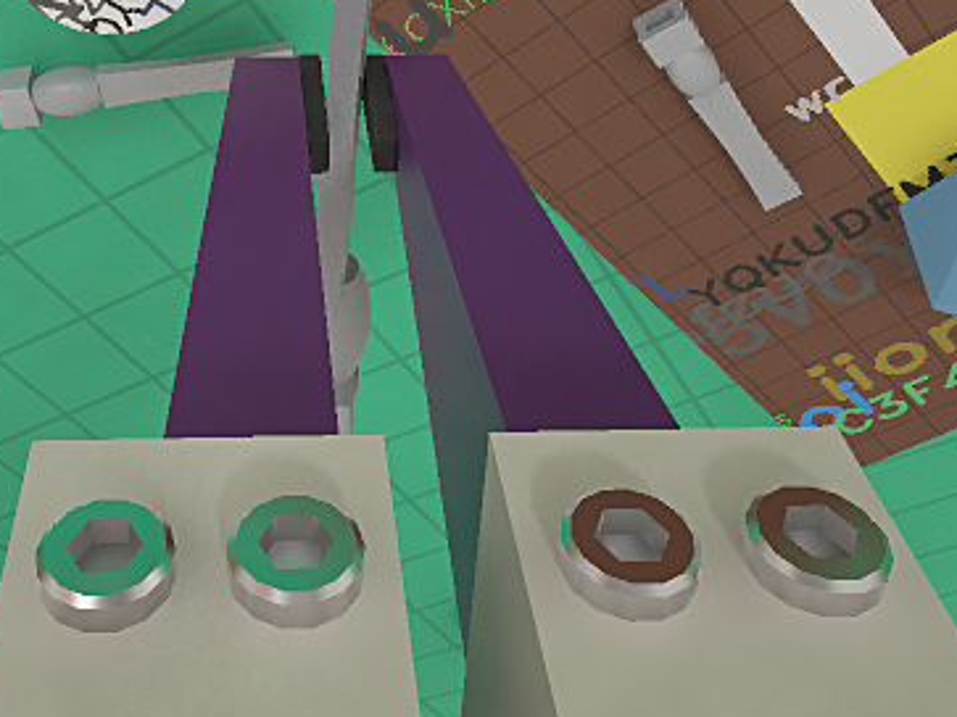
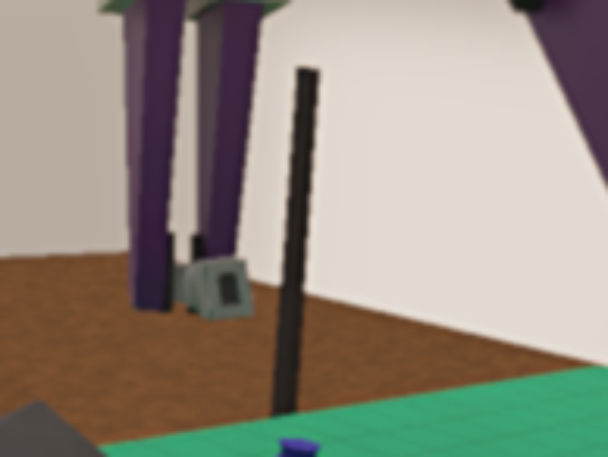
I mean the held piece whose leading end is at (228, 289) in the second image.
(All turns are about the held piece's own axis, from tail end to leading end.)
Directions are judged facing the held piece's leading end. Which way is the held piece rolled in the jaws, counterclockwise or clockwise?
Counterclockwise

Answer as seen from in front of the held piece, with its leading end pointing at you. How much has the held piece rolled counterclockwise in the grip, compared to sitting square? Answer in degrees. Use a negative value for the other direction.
11

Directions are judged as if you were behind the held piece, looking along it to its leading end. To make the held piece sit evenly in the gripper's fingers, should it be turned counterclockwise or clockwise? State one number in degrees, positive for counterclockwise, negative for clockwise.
11
